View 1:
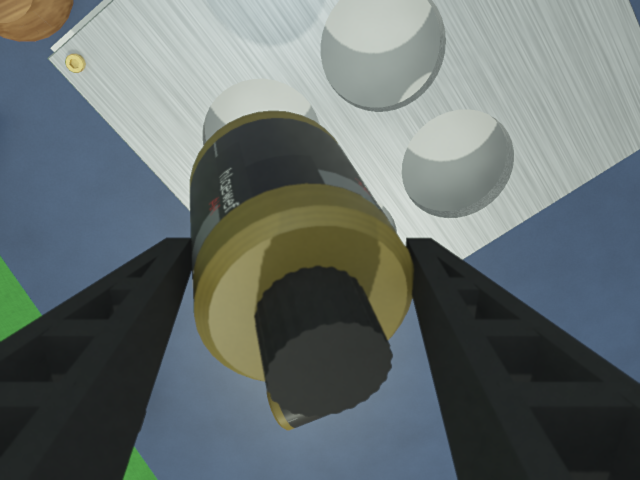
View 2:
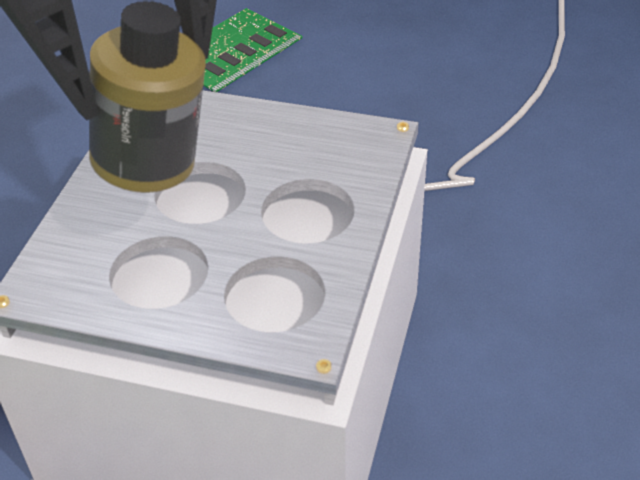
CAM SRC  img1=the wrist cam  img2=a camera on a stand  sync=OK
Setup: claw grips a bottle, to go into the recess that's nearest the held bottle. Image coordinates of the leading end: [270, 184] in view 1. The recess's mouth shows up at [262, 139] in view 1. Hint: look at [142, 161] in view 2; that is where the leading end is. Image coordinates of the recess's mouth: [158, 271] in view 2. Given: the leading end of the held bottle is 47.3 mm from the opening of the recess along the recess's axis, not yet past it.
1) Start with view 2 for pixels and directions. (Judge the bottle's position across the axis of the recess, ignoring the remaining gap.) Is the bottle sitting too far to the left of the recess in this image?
No
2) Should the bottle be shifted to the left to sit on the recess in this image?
Yes
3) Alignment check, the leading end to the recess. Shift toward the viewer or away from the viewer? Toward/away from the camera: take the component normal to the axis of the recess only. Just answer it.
Toward
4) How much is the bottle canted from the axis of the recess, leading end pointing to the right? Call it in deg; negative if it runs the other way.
-11
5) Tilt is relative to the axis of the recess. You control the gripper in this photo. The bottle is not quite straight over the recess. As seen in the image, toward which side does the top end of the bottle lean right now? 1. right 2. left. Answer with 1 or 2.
1
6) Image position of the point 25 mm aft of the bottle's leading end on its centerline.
[145, 100]
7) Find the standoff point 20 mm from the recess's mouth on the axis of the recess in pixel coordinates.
[150, 231]
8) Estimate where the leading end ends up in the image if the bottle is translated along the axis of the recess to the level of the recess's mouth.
[161, 261]
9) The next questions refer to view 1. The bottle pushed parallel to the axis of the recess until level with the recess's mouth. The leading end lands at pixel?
[273, 128]
